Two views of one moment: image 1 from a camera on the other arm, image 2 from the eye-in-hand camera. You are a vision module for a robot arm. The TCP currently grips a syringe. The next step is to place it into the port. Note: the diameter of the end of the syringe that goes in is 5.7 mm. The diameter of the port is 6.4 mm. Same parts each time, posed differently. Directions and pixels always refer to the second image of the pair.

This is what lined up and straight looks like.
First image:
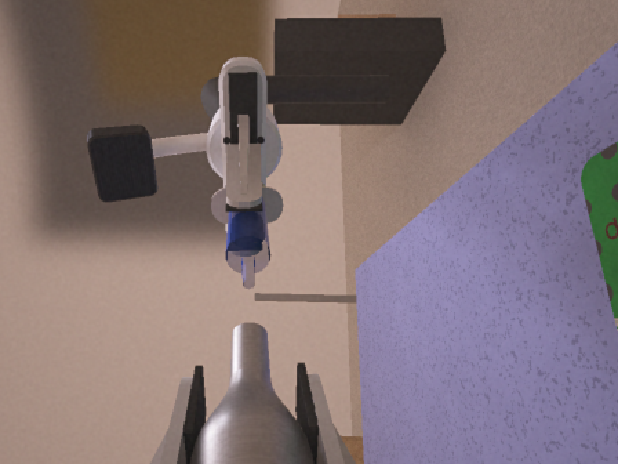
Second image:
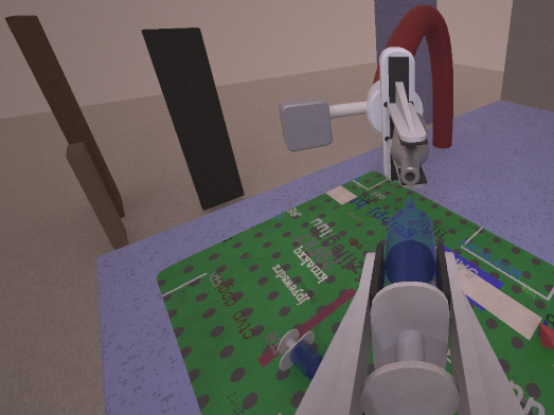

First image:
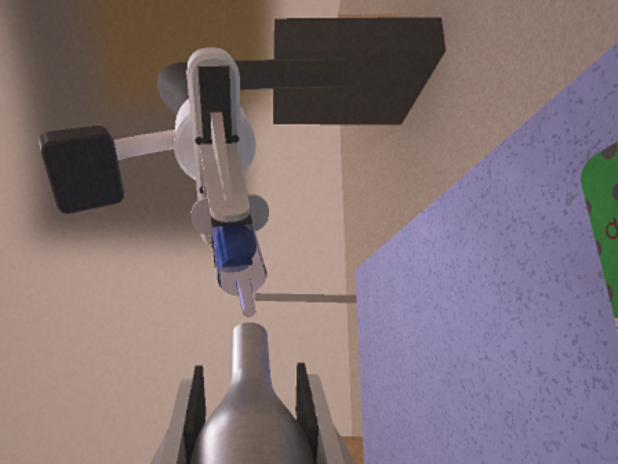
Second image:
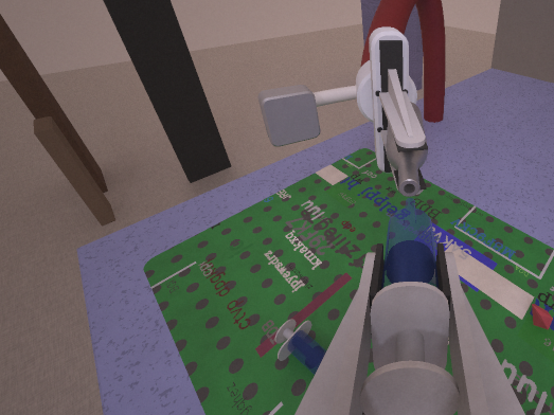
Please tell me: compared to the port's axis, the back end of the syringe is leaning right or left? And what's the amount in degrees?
left, 2°

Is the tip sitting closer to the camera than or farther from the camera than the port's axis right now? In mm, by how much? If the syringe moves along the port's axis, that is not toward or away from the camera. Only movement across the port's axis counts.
0 mm

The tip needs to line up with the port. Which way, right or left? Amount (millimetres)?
0 mm
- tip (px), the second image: (410, 201)
